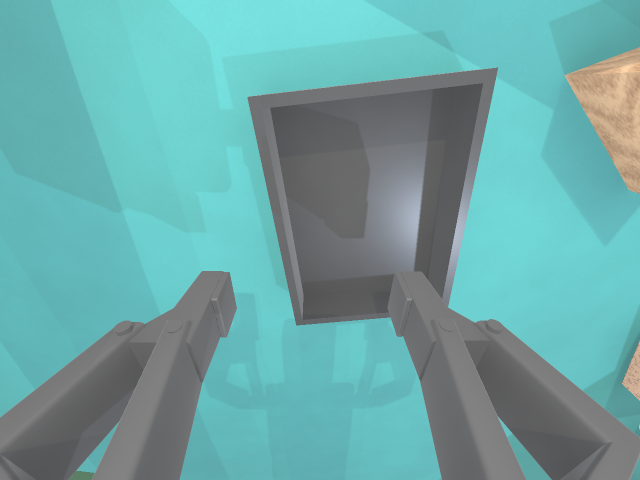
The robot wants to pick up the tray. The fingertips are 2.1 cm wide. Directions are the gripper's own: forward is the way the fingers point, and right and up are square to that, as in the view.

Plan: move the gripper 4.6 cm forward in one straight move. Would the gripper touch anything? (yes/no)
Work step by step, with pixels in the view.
Path of the gripper's tip: (312, 290) to (313, 237)
Height above the table: 3.7 cm to -0.9 cm
After 3.5 cm, a finger hits the tray at (380, 232).
Answer: yes

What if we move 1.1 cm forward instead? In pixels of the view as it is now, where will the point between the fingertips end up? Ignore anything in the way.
(312, 275)

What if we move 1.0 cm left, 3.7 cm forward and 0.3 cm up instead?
(295, 241)

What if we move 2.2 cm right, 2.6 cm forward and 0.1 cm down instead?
(354, 257)

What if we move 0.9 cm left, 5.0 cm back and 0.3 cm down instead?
(280, 422)
